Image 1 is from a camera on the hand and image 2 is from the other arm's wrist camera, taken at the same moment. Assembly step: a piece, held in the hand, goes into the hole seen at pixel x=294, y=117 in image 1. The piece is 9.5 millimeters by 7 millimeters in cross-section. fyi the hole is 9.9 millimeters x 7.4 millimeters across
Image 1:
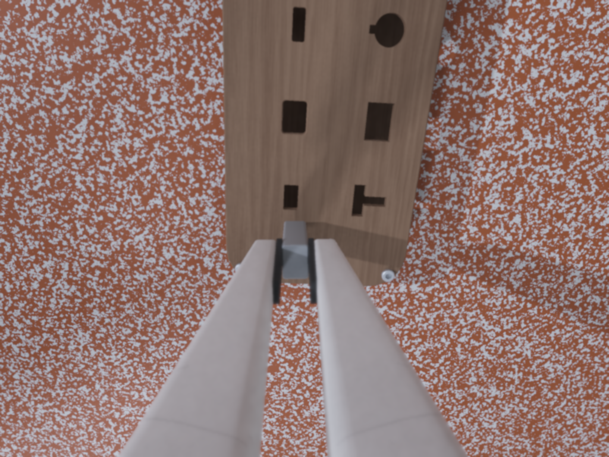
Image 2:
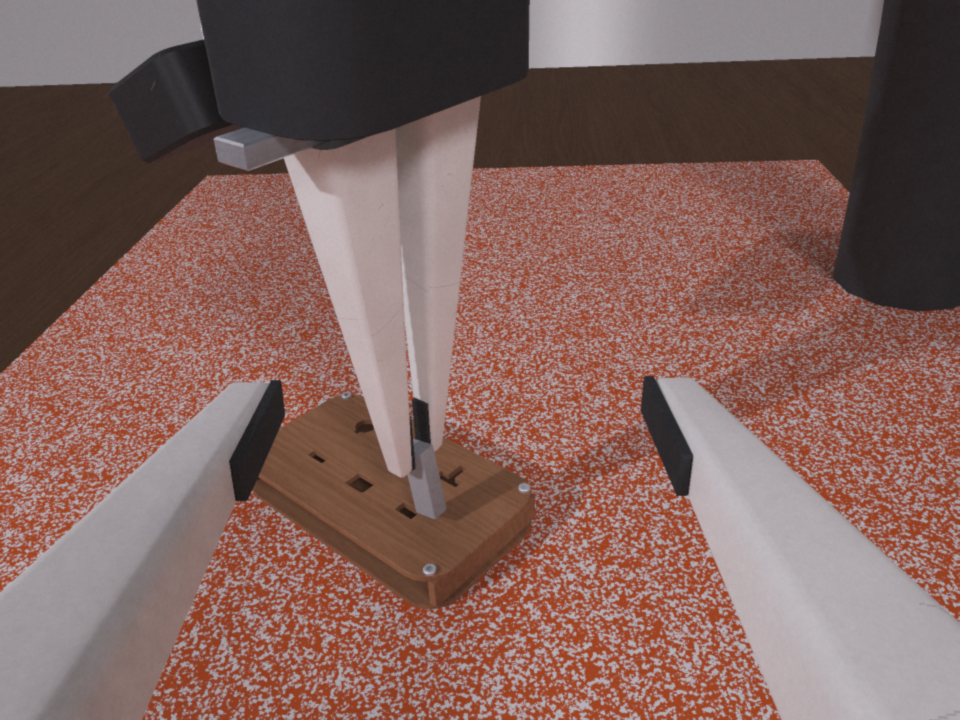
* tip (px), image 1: [295, 234]
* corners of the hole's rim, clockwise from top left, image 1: [283, 100], [307, 101], [305, 134], [281, 133]
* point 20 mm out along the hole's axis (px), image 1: [294, 128]
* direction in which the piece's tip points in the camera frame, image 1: [-0.03, -0.25, 0.97]
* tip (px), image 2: [431, 510]
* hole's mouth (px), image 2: [360, 482]
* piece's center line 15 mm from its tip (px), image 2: [423, 477]
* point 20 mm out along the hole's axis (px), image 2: [353, 442]
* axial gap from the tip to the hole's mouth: 5 mm
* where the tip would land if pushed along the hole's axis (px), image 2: [432, 520]
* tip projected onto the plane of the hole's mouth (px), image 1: [295, 229]
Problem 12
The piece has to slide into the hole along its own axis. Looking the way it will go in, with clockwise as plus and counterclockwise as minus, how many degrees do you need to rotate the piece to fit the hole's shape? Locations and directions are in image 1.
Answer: +4°
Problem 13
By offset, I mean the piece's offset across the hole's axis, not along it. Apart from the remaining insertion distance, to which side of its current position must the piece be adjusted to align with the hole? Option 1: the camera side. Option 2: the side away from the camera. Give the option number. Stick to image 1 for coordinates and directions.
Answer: 1
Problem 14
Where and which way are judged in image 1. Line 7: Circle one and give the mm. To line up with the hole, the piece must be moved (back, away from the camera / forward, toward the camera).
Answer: Forward, toward the camera, 37 mm
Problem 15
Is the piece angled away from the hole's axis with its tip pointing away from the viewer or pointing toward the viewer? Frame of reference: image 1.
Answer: away
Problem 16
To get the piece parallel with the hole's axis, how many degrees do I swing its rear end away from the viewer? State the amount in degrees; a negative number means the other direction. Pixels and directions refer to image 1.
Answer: 8
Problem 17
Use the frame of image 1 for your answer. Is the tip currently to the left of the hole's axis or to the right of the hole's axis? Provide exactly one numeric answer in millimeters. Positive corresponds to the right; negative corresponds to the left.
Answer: 1
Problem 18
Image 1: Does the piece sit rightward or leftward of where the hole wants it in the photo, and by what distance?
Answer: Rightward, 1 mm
